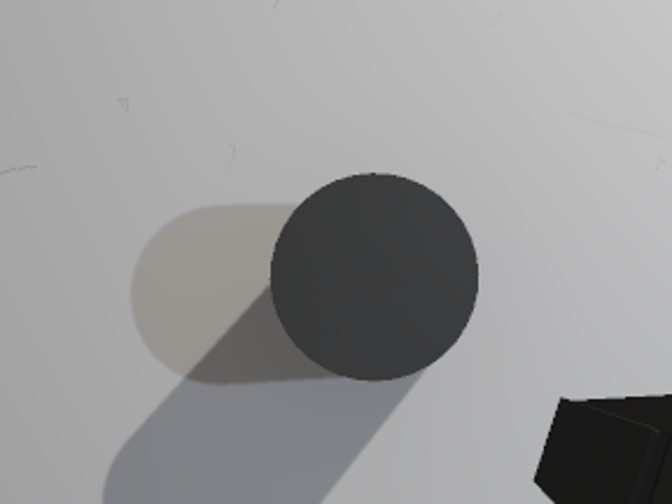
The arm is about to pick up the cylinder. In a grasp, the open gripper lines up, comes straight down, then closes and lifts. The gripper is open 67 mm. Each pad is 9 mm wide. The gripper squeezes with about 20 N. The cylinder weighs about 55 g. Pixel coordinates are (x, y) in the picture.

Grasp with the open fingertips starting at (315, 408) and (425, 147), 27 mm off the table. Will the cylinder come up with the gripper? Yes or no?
Yes
